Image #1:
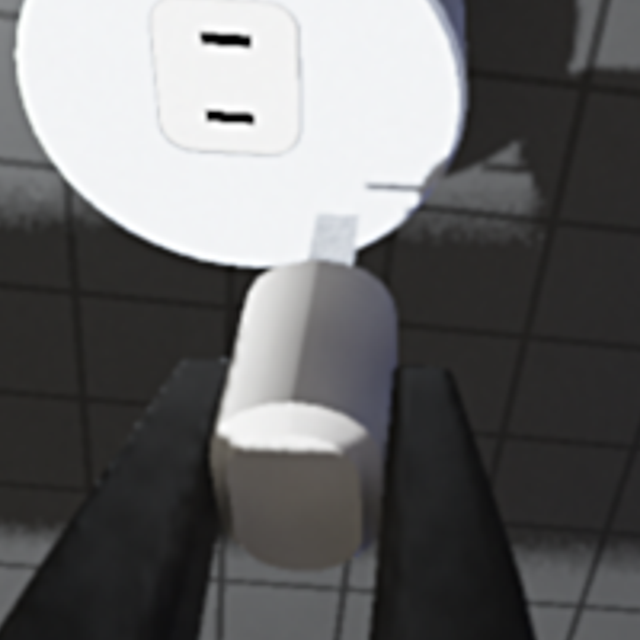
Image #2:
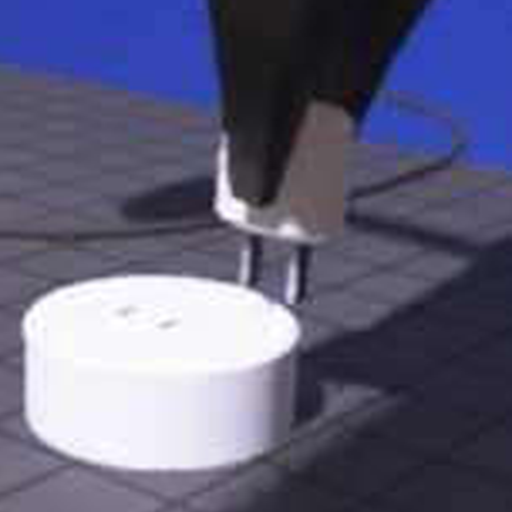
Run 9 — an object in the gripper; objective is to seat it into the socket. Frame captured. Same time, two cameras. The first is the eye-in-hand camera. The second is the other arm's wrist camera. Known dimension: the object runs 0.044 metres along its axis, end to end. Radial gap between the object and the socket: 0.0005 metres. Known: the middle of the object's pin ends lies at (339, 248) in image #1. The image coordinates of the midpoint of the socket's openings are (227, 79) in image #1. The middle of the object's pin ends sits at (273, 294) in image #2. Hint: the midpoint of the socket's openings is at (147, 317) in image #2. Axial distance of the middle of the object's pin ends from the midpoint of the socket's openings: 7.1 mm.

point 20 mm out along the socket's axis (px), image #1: (198, 159)
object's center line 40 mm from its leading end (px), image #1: (301, 476)
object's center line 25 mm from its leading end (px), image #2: (282, 190)
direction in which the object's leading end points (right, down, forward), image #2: [-0.09, 0.89, 0.46]
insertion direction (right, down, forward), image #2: [-0.06, 0.90, 0.43]
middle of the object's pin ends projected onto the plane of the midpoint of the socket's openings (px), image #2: (271, 322)
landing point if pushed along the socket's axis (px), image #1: (344, 219)
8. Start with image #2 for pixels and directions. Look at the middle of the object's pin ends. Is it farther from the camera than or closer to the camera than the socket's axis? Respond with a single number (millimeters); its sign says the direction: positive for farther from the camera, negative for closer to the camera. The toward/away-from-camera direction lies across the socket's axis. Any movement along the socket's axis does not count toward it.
0.4
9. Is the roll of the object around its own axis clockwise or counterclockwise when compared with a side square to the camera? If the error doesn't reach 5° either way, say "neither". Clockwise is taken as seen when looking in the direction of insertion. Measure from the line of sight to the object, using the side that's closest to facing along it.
clockwise
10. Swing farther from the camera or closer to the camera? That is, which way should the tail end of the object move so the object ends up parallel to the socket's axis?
farther
